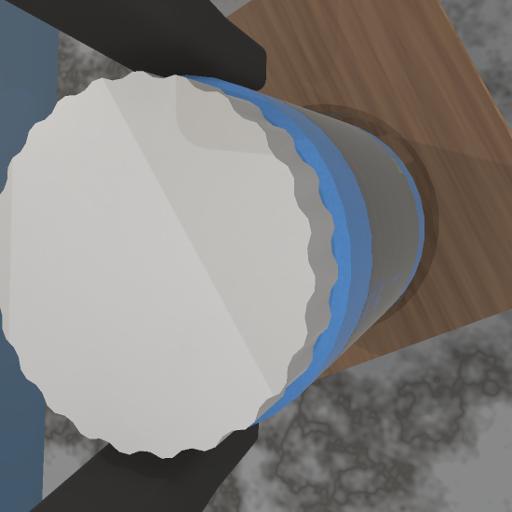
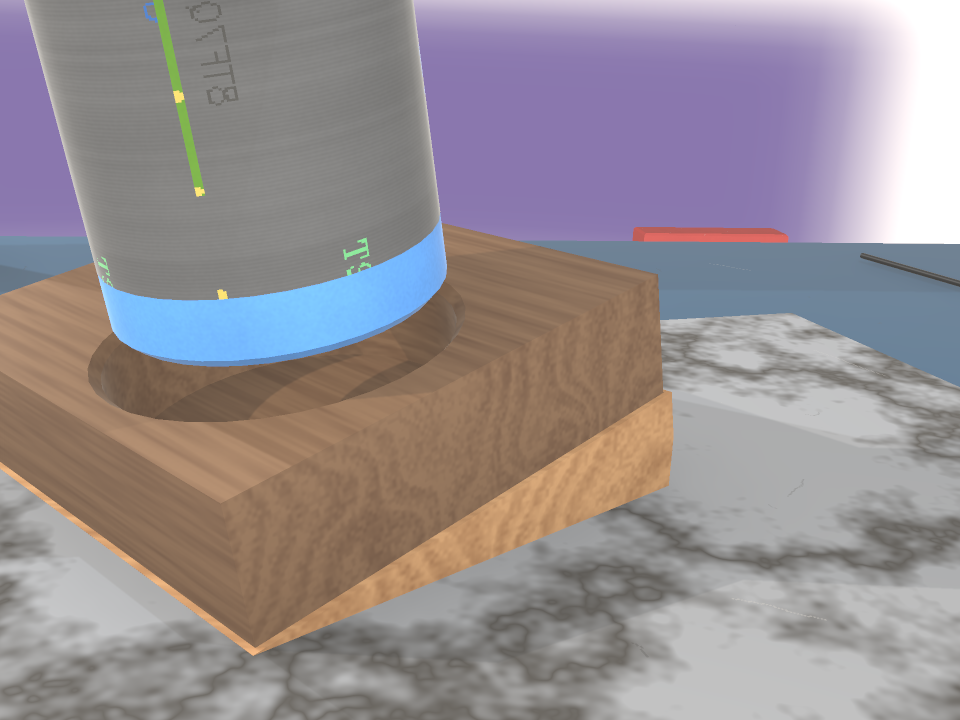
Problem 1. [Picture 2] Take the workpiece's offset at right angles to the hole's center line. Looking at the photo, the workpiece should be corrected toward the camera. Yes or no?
No

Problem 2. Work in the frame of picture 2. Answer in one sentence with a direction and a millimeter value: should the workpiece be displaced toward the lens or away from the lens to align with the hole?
It should be displaced 1 mm away from the lens.

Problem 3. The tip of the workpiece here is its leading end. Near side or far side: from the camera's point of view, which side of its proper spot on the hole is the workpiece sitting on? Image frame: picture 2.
Near side

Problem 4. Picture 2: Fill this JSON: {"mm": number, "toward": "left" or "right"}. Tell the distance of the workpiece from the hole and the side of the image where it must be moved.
{"mm": 2, "toward": "left"}

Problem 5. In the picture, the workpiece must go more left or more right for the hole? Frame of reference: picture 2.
More left
